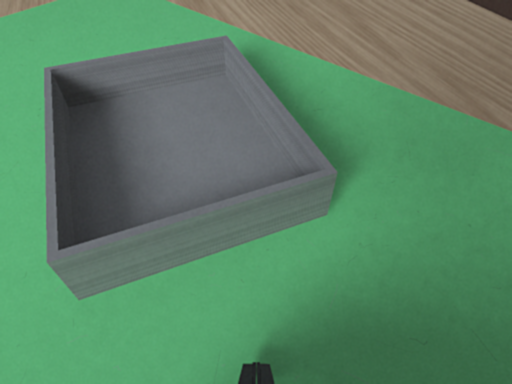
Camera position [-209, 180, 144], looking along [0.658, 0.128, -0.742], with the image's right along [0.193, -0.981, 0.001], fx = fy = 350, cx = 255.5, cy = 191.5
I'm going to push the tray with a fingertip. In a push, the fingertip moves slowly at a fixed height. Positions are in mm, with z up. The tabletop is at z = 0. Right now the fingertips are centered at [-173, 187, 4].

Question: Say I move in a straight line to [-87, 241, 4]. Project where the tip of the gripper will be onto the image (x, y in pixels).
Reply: [190, 184]

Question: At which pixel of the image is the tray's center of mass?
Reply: [173, 142]

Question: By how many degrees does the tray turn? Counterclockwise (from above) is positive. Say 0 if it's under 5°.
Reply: 0

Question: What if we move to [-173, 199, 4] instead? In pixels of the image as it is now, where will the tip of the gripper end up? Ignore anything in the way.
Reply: [225, 364]

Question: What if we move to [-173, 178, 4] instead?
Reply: [280, 376]

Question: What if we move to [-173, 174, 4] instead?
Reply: [290, 378]

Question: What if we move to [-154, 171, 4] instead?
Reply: [304, 329]

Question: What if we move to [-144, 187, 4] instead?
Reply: [269, 298]

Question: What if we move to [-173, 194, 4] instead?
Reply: [238, 367]
